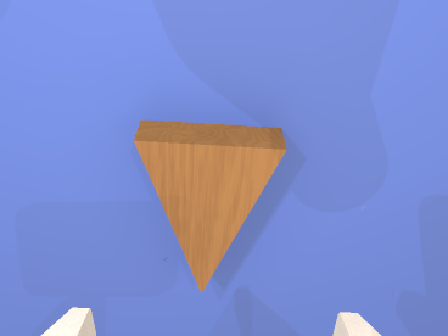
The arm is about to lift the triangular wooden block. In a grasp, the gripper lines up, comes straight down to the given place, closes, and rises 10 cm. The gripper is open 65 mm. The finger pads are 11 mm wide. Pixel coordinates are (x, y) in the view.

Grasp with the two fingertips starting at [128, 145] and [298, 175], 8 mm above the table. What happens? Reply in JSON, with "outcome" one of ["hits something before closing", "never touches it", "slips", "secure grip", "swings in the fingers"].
{"outcome": "secure grip"}
